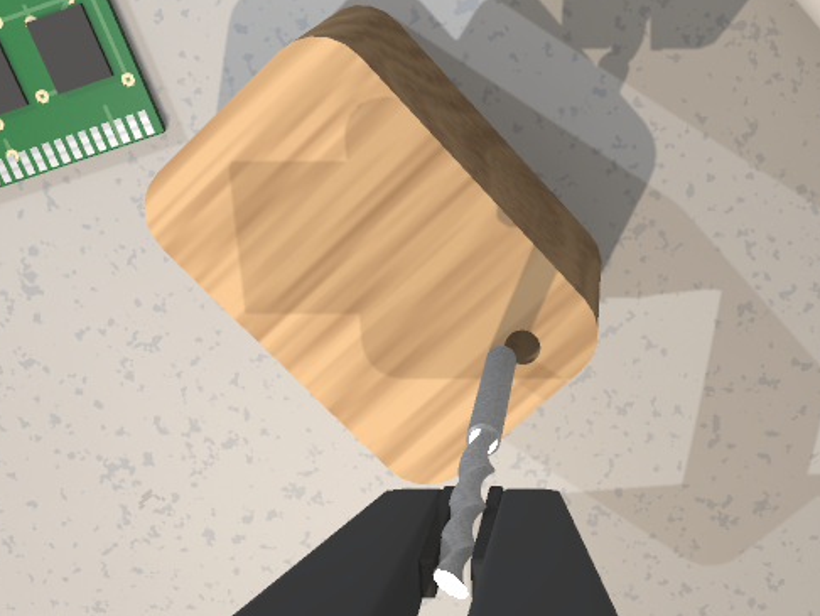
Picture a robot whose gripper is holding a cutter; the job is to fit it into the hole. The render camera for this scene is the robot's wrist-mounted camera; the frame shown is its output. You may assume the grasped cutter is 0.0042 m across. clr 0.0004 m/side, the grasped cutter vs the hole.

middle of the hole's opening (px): (522, 347)
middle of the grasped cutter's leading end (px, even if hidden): (501, 359)
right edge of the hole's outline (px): (540, 351)
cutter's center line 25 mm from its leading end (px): (486, 424)
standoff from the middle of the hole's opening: 1.2 mm
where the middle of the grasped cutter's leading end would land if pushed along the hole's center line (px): (502, 356)
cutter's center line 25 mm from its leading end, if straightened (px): (486, 424)

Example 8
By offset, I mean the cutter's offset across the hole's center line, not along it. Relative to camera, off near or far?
Far

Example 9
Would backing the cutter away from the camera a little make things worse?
Yes

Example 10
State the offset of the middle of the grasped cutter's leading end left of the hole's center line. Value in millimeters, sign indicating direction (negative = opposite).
2.5

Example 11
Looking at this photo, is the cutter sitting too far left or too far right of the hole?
It's sitting too far left.
